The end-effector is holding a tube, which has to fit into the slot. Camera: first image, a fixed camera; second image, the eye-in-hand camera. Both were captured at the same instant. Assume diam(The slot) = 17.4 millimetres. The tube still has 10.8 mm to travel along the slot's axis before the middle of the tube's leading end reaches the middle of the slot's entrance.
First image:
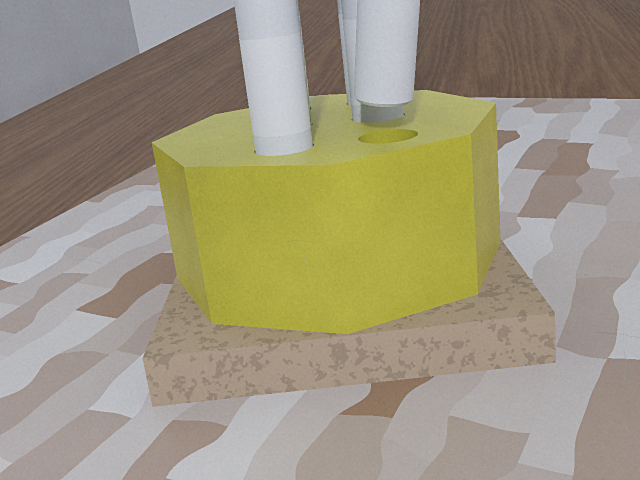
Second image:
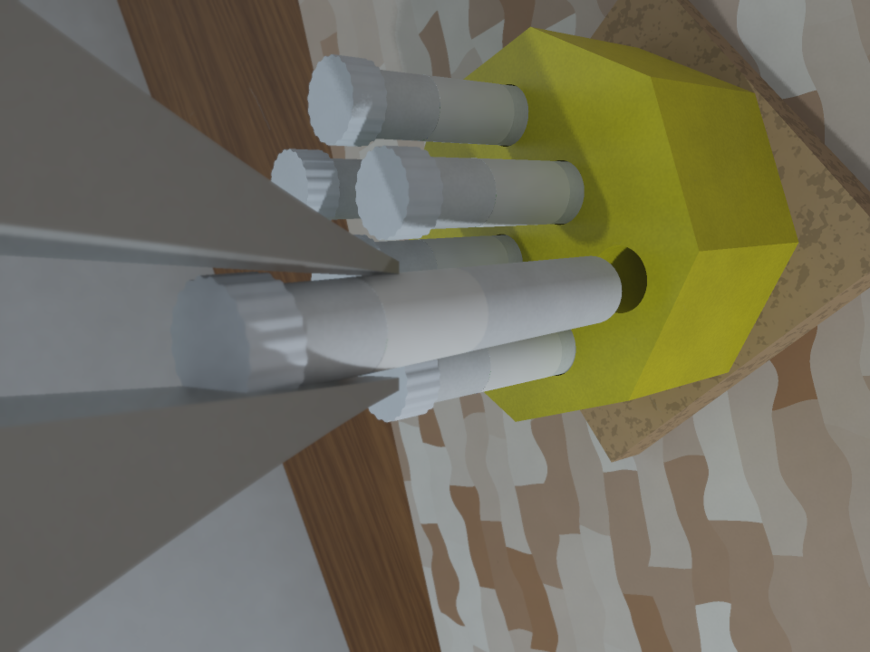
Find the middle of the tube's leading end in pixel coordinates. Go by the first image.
[383, 99]
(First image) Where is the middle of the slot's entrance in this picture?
[387, 136]
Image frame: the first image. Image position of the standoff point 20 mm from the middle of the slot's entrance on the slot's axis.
[382, 65]
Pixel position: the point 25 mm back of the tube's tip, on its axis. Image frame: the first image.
[388, 7]
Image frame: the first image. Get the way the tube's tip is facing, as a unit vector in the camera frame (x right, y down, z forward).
[-0.02, 0.91, 0.42]
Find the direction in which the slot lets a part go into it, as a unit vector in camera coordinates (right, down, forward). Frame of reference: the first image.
[0.11, 0.93, 0.34]
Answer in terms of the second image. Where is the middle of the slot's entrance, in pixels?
[618, 279]
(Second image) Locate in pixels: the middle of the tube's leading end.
[593, 289]
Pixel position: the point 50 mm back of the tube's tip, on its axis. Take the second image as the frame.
[462, 309]
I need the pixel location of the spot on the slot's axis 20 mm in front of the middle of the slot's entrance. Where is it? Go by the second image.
[566, 285]
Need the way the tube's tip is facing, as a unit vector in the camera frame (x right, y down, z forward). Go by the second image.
[0.67, -0.11, 0.74]
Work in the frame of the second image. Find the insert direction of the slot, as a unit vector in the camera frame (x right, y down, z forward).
[0.78, -0.11, 0.62]
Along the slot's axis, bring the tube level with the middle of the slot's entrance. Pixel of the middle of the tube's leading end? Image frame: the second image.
[620, 286]
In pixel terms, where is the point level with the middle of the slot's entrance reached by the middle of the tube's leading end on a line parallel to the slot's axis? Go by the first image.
[386, 137]
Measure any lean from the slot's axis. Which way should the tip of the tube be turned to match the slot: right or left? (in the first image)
Right
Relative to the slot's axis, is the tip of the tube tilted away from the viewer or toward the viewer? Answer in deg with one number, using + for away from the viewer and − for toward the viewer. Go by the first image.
4.8
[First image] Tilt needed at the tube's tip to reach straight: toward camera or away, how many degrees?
Toward, 4.8°
